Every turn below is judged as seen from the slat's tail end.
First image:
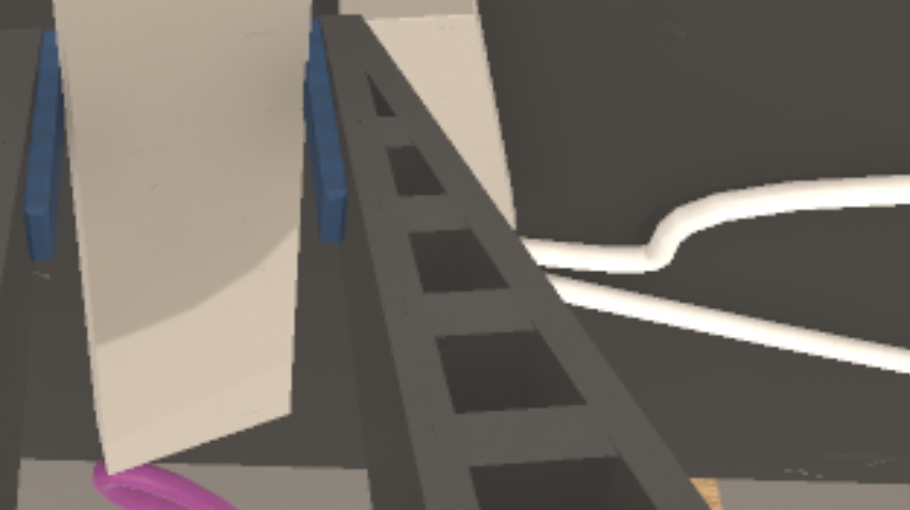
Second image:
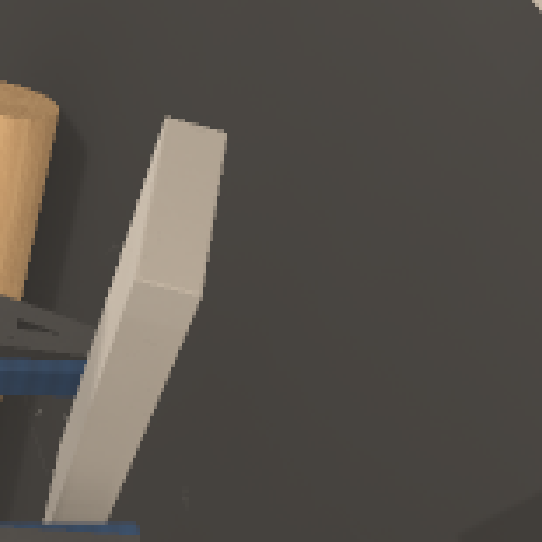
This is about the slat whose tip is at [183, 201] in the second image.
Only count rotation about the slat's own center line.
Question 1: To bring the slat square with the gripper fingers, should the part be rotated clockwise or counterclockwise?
Clockwise

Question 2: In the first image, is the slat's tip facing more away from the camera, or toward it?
Away
